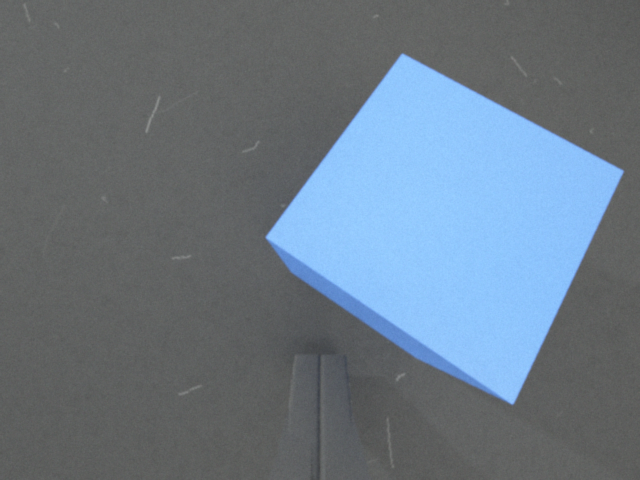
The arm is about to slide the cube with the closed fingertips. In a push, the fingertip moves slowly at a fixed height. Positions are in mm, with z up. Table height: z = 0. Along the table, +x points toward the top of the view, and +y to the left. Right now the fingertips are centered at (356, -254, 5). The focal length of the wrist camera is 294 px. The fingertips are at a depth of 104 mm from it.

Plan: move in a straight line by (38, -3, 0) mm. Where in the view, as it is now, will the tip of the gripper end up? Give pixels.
(328, 259)

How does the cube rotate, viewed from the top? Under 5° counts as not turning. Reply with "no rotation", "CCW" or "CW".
CW

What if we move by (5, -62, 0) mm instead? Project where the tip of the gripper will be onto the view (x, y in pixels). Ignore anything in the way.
(492, 351)
